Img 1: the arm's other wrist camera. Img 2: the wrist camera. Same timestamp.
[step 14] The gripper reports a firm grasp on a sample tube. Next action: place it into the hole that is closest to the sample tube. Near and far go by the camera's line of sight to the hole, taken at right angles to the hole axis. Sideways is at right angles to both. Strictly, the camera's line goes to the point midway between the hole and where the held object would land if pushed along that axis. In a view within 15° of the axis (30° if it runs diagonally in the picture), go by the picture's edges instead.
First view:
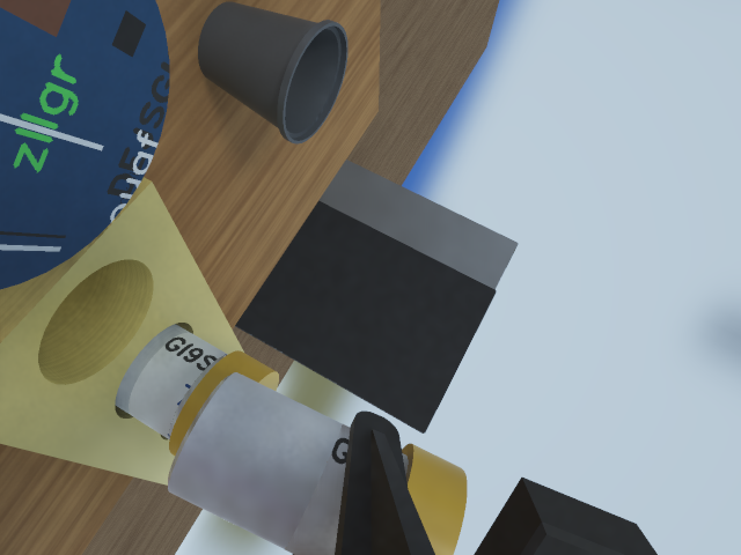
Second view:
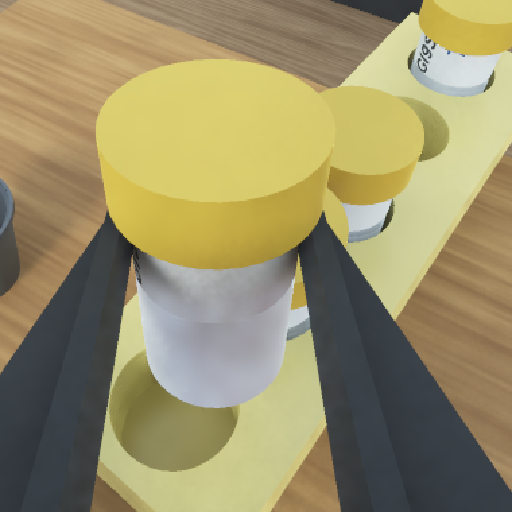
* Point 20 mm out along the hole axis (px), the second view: [170, 369]
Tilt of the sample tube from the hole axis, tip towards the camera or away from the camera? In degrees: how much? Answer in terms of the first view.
7 degrees towards
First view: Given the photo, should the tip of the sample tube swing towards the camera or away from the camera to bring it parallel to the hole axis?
Away
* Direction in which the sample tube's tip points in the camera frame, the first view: [-0.90, -0.43, 0.02]
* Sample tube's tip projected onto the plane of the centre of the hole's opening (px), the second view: [215, 401]
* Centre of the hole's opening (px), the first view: [102, 322]
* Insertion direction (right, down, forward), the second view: [0.00, 0.63, 0.78]
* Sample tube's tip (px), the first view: [201, 428]
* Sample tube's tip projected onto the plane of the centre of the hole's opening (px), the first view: [89, 358]
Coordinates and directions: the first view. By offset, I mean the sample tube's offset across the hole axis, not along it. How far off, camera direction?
6 mm too far from the camera.
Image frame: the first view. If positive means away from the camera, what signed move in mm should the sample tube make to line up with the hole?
-6 mm
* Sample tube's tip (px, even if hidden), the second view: [215, 345]
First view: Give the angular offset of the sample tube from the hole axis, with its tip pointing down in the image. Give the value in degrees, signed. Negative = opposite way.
5
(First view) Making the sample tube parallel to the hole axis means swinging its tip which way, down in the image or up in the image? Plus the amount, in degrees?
5 degrees up
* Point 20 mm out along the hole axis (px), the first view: [173, 364]
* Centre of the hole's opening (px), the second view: [174, 401]
